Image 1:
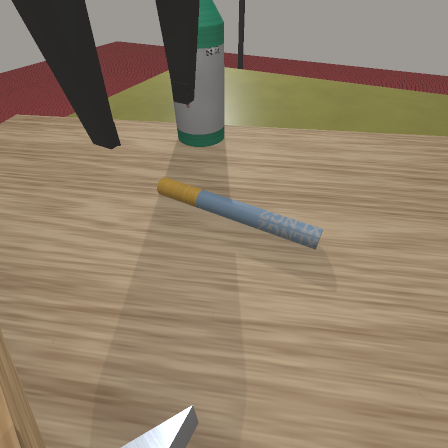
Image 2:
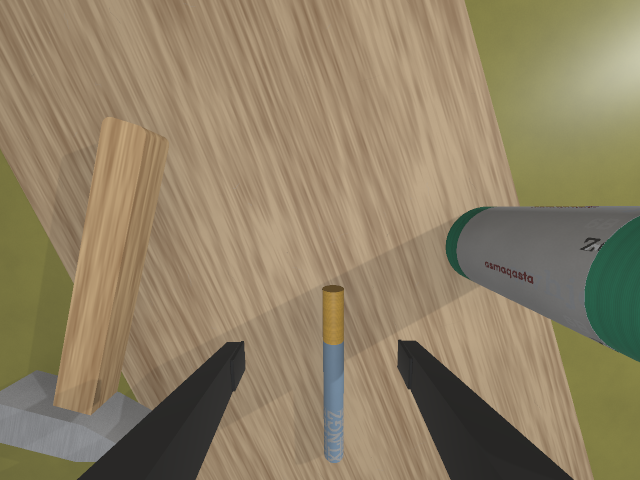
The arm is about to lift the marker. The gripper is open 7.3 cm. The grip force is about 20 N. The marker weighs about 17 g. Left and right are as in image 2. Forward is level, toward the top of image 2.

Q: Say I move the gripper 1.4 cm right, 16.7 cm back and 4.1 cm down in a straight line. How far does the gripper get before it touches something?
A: All the way
